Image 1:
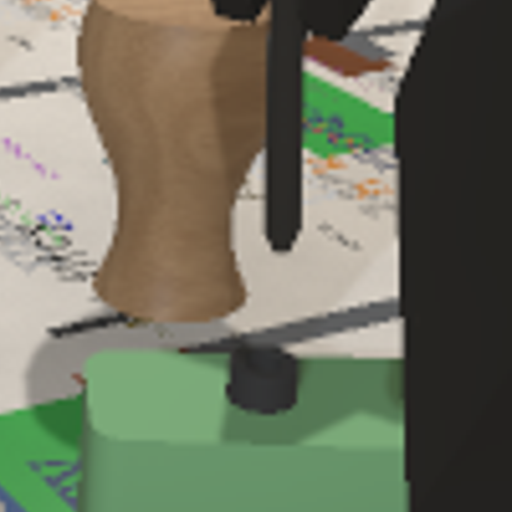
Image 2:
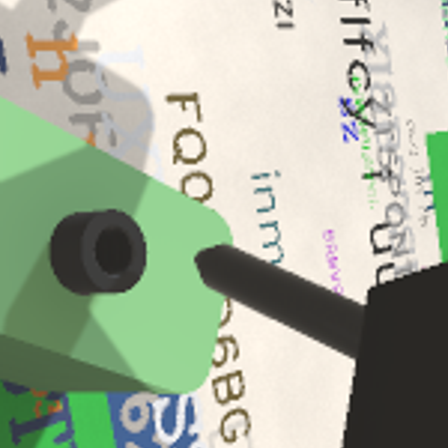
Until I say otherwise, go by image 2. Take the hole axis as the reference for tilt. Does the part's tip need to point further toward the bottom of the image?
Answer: Yes
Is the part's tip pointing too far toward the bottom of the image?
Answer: No
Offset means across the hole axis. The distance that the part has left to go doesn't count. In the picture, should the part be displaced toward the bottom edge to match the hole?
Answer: No
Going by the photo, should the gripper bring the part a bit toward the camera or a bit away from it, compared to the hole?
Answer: A bit away from the camera, 2 mm.
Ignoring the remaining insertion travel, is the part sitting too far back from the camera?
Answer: No.
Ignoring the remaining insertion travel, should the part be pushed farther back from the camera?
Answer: Yes.
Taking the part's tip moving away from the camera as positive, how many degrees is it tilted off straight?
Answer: 8°
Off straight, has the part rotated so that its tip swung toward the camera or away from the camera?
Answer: Away from the camera
